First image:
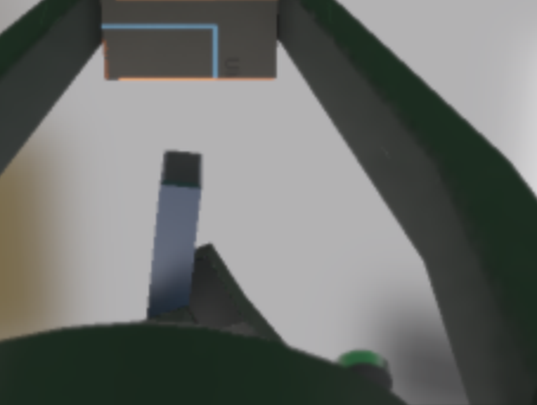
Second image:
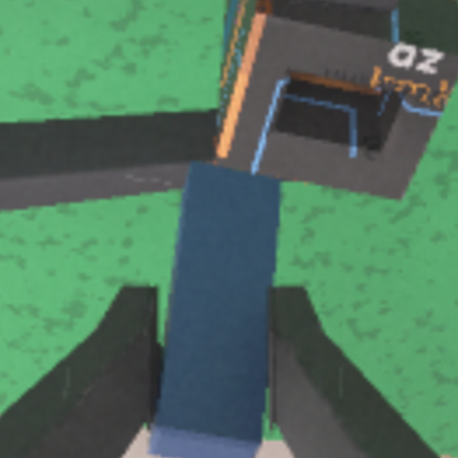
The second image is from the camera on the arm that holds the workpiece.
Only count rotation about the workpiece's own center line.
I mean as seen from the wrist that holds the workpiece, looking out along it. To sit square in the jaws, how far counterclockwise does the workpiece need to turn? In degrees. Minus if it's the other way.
12.6

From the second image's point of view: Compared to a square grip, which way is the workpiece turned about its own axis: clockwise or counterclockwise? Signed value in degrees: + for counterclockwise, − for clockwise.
-12.6

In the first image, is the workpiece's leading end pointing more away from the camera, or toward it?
toward

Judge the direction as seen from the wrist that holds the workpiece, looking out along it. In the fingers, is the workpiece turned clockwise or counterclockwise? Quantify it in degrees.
clockwise, 12.6°

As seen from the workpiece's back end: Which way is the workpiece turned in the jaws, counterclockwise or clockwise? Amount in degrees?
clockwise, 12.6°
